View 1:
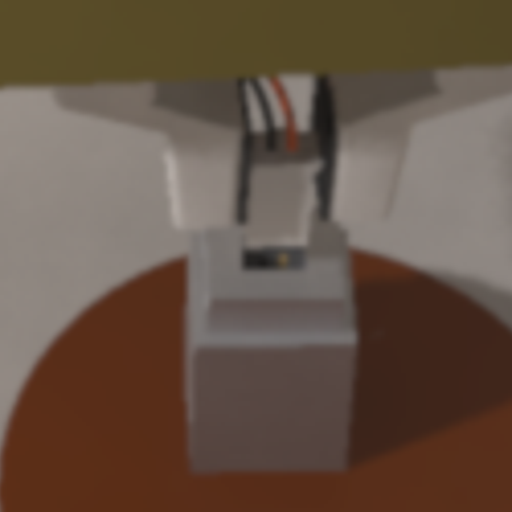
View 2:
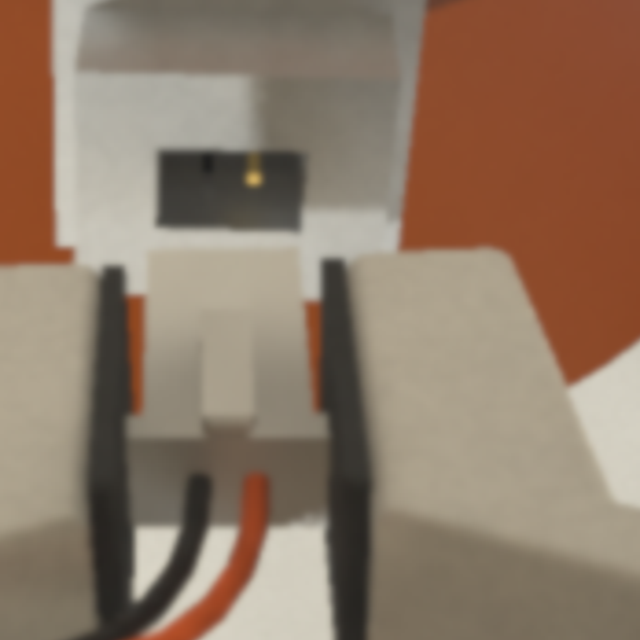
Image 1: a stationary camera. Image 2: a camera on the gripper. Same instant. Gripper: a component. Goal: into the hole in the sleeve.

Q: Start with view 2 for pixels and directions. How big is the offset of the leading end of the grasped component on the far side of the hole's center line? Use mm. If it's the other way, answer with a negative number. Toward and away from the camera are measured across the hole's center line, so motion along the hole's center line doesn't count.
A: 1.9
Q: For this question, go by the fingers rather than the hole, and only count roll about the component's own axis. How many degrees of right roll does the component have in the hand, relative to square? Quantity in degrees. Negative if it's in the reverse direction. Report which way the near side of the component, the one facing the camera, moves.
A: 1
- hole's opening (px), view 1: (273,252)
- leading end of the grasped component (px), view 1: (273,232)
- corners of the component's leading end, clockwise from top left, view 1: (241,217), (303,216), (306,246), (244,248)
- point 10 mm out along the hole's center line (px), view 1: (275,212)
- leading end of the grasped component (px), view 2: (222,284)
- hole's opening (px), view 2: (230,191)
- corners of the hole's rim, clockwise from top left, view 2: (156,148), (308,152), (302,232), (155,228)
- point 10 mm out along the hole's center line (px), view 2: (229,277)
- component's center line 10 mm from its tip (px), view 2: (225,378)
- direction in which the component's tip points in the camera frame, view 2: [0.08, -0.59, 0.81]
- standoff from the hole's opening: 7.9 mm
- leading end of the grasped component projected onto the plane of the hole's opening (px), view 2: (224,216)
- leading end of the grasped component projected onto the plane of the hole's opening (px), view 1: (272,263)
